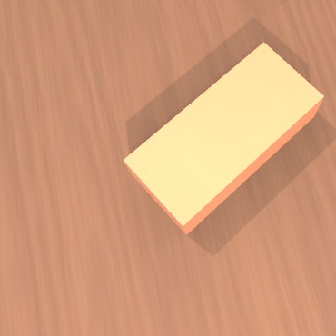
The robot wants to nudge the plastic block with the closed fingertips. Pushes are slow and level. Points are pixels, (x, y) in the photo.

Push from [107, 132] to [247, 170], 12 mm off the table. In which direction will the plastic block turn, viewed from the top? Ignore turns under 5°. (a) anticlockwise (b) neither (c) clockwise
a
